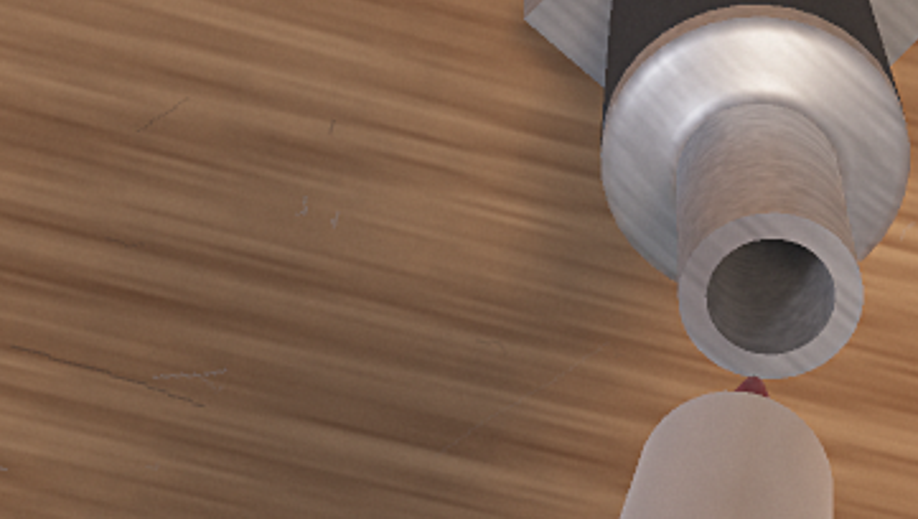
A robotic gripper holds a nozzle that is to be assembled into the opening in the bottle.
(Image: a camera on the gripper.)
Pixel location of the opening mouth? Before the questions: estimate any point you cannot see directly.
(770, 297)
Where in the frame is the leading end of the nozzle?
(753, 387)
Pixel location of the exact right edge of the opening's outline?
(835, 291)
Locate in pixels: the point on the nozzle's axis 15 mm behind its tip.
(740, 457)
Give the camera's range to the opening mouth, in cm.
14.6 cm
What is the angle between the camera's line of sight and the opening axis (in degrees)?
29
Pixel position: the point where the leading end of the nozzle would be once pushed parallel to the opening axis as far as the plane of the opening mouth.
(751, 365)
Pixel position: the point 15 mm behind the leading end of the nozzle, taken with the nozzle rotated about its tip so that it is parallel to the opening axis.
(763, 506)
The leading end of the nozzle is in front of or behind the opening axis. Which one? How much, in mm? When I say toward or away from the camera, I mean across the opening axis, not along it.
5.6 mm behind
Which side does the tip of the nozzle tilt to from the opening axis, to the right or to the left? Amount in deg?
5° right
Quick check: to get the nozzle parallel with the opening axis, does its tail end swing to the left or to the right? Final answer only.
right
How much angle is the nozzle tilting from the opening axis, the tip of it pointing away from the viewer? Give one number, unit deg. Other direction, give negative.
14
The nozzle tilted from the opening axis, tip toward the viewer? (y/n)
no
